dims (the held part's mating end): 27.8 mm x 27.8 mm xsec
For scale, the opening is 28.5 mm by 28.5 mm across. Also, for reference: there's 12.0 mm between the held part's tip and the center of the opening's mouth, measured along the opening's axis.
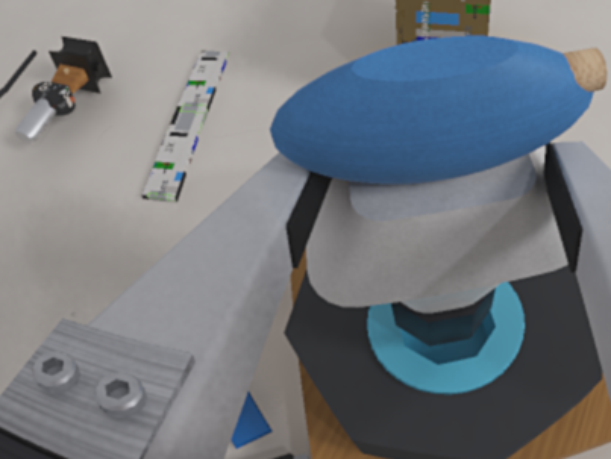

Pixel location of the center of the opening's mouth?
(446, 320)
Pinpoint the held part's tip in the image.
(440, 301)
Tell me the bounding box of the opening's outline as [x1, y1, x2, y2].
[398, 279, 494, 363]
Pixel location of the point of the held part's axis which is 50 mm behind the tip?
(439, 218)
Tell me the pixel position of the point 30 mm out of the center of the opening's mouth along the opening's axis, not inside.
(448, 280)
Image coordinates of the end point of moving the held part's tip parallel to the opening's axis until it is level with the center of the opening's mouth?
(439, 316)
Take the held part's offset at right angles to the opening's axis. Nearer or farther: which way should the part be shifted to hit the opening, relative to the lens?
Nearer
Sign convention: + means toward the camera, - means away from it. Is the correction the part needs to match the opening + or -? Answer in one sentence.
The correction is +.
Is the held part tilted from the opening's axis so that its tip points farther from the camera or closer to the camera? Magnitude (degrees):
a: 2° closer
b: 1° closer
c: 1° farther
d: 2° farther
d
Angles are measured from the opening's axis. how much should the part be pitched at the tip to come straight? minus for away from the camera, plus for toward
+2°
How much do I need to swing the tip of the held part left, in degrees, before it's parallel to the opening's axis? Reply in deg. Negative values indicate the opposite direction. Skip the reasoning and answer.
1
